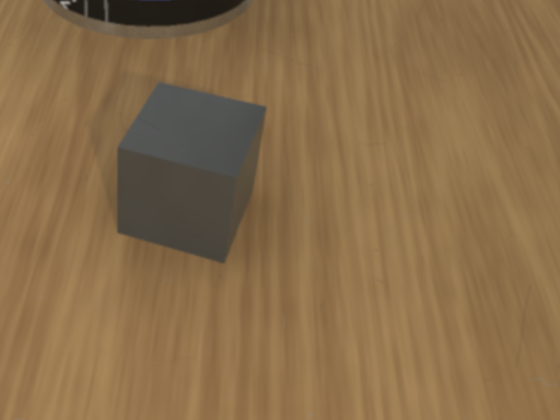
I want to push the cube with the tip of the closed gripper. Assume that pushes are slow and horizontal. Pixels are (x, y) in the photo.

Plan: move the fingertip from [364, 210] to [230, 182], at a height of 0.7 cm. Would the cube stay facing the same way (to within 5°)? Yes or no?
No
